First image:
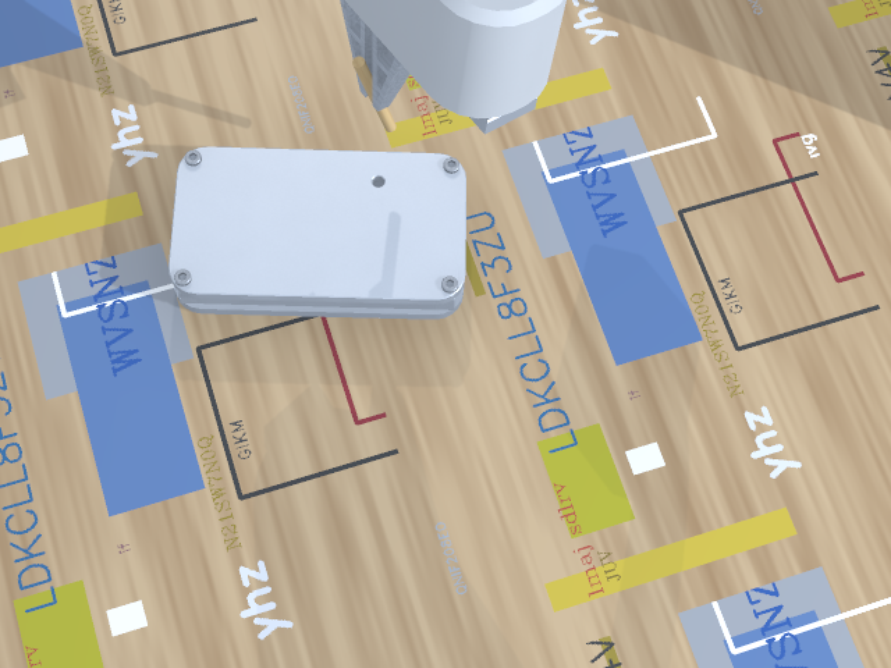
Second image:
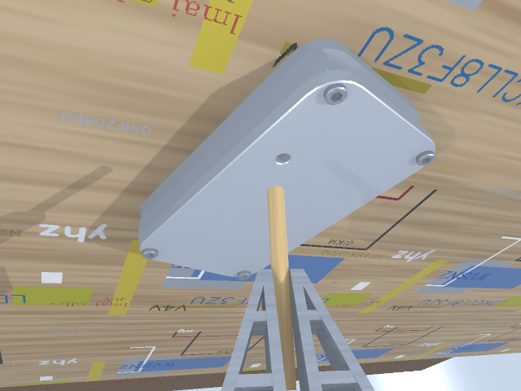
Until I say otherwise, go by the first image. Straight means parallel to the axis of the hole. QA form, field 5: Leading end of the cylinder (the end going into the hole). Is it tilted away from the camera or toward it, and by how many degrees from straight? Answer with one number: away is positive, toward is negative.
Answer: 2°
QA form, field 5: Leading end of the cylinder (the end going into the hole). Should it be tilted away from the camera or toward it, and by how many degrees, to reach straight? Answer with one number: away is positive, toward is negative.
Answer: -2°
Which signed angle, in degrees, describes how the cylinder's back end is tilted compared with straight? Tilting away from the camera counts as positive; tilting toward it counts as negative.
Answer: -2°
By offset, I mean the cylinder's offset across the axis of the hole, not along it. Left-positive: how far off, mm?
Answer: -4.5 mm
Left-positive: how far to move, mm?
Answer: 4.5 mm
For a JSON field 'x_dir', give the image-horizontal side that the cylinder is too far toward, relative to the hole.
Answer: right
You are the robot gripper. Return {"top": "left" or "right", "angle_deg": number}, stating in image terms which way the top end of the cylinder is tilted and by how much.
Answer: {"top": "left", "angle_deg": 13}
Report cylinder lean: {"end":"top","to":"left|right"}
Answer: {"end":"top","to":"left"}
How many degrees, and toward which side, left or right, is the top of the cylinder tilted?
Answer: 13 degrees, left
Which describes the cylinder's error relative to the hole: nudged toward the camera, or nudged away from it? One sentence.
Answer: It's nudged away from the camera.
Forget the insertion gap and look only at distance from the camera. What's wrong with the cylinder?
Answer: Too far from the camera.
